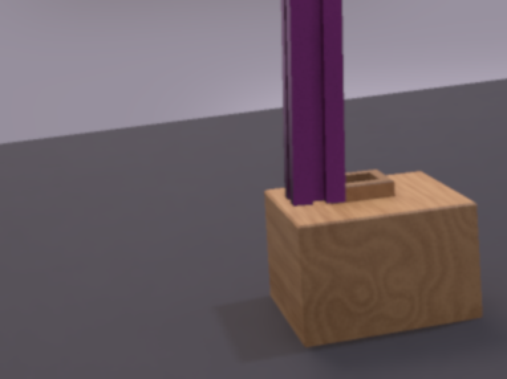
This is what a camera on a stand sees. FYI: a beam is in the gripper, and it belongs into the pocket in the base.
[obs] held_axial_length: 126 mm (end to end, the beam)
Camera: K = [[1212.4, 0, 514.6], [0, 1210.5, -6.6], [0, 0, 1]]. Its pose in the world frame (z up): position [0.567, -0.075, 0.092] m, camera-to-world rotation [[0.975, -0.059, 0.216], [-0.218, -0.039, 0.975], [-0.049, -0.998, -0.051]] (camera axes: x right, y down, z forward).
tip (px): (314,199)
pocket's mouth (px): (354,178)
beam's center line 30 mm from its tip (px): (312,44)
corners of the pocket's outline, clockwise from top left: (329,177), (369,172), (380,179), (338,184)
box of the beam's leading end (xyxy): [284, 192, 345, 206]
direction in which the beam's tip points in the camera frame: [0.01, 1.00, 0.04]
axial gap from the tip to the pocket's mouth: 10.2 mm

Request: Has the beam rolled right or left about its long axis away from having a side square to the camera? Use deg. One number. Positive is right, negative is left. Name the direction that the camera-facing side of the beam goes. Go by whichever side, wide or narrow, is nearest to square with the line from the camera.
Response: 11

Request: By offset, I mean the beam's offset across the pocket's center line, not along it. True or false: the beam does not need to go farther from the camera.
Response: False

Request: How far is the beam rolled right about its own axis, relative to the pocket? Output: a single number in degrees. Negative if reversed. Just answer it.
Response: -1

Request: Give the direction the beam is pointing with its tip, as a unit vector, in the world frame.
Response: [-0.04, 0.00, -1.00]

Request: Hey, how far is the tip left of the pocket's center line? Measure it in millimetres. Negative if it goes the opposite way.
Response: 8.8

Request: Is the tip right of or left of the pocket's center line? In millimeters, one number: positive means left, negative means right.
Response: 8.8

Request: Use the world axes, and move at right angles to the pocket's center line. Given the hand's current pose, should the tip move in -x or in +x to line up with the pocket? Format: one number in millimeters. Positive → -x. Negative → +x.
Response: -13.2

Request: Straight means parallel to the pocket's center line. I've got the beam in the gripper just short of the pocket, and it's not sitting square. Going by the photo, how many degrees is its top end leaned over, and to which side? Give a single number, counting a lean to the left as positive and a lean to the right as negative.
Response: -2°

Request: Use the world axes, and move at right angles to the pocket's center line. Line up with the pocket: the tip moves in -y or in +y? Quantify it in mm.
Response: +y, 69.1 mm
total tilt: 2 deg
